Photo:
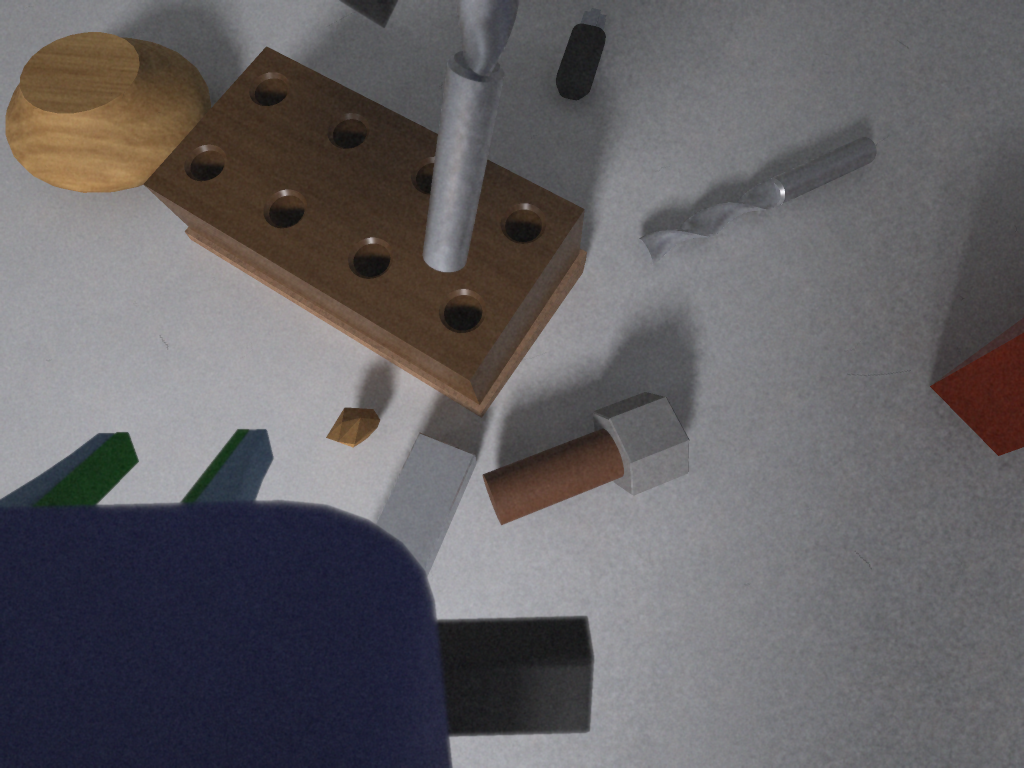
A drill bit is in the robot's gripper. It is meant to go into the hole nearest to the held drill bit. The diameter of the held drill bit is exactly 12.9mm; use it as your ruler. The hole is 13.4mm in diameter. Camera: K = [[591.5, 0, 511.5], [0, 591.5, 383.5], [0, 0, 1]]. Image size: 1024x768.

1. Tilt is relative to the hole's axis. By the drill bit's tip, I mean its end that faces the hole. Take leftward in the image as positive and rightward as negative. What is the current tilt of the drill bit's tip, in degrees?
21°
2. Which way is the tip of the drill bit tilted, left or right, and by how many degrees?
Left, 21 degrees
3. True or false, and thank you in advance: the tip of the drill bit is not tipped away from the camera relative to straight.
True
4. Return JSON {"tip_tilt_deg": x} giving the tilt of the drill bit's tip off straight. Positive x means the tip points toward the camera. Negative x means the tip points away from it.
{"tip_tilt_deg": 17}
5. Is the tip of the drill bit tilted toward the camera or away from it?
toward
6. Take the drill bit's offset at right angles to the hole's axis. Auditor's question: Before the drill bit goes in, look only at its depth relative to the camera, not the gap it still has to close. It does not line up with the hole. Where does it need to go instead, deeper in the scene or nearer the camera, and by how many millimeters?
Nearer the camera, 2.5 mm
